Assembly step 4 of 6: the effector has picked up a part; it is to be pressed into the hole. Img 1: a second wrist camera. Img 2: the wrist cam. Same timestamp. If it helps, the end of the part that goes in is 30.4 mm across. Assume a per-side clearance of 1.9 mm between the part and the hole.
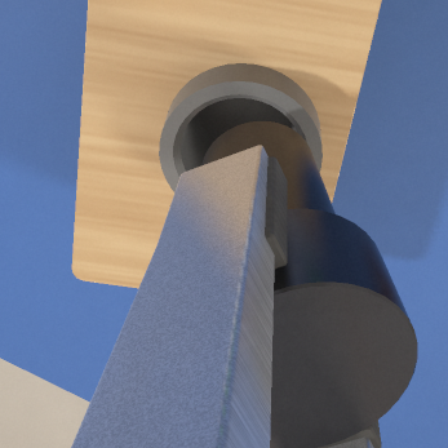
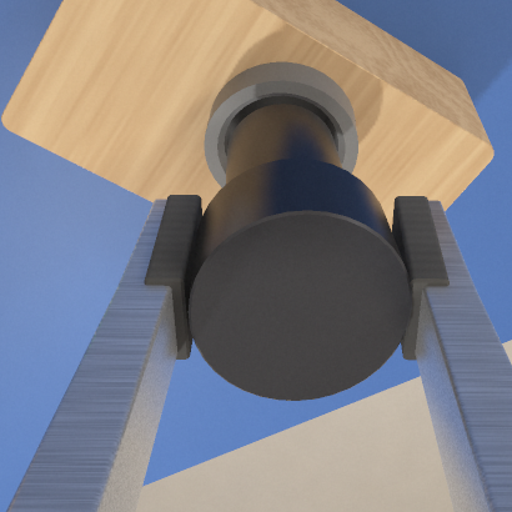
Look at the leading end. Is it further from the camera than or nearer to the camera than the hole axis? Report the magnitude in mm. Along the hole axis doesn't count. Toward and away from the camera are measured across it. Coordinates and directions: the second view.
Nearer, 5.2 mm

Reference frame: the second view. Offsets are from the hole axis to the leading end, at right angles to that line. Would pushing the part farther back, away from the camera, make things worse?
No

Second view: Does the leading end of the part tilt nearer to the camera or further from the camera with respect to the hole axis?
Further

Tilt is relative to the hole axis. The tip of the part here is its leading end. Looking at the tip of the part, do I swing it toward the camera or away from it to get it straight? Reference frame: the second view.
Toward

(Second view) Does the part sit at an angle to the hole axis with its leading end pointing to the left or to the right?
Left

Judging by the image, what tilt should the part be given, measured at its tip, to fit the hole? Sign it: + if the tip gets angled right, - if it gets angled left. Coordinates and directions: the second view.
4°
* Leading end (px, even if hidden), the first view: (257, 167)
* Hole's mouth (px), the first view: (240, 156)
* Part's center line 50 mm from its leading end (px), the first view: (287, 290)
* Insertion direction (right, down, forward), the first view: [-0.01, -0.46, 0.89]
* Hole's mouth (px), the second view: (281, 149)
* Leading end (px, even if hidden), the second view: (281, 151)
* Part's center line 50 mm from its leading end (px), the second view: (293, 245)
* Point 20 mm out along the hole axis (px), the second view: (279, 188)
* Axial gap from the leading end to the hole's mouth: 9.4 mm
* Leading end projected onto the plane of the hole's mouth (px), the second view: (282, 134)
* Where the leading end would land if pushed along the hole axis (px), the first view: (258, 150)
